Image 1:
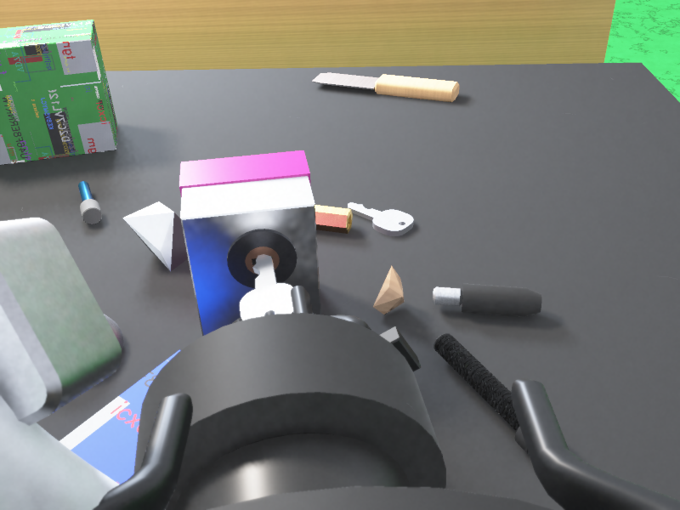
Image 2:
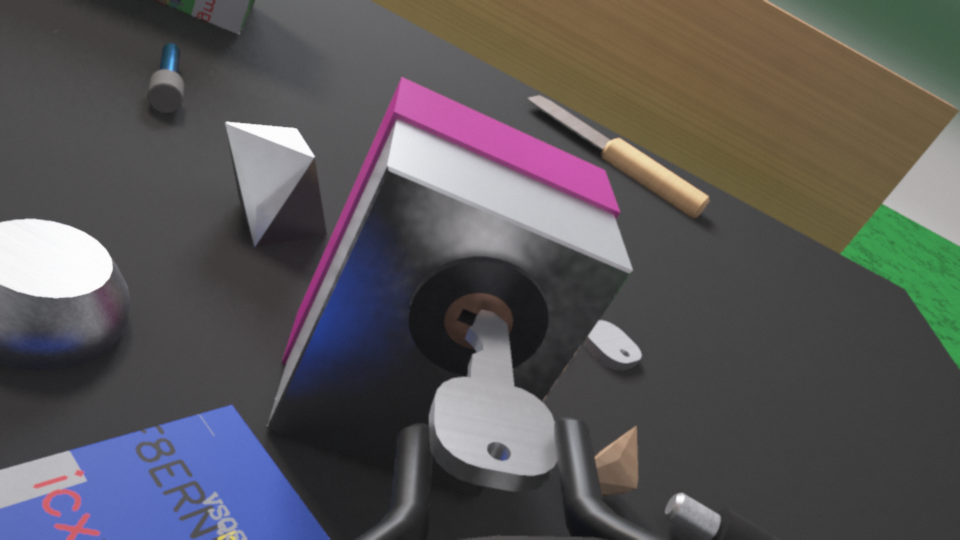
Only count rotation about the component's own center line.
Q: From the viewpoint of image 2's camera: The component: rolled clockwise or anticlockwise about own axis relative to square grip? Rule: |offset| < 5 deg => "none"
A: Clockwise

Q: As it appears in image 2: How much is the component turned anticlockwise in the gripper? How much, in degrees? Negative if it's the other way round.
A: -19

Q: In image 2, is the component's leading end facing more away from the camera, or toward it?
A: Away

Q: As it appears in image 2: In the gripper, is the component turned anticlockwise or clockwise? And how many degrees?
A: 19 deg clockwise

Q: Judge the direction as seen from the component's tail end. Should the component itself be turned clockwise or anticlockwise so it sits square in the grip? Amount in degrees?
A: 19 deg anticlockwise

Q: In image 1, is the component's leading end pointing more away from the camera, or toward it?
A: Away
